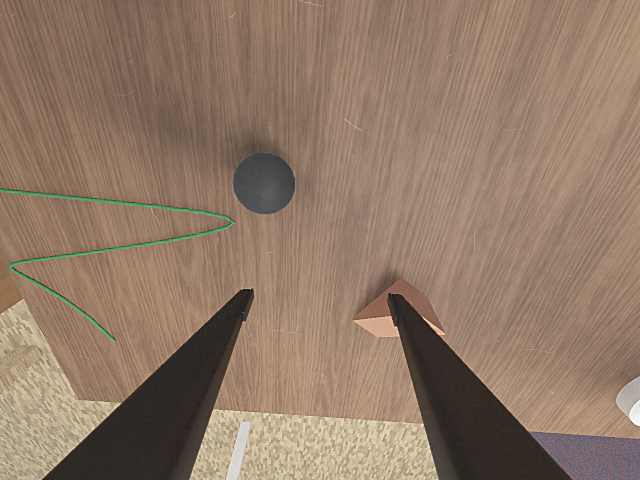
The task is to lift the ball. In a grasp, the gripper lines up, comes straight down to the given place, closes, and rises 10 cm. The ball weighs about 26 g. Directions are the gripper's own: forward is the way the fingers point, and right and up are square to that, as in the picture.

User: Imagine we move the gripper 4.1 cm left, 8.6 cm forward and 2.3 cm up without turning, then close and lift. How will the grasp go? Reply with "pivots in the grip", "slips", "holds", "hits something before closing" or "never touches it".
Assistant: holds

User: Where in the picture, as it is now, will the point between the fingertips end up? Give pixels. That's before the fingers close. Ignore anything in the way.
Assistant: (267, 190)

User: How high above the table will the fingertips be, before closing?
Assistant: 2.3 cm
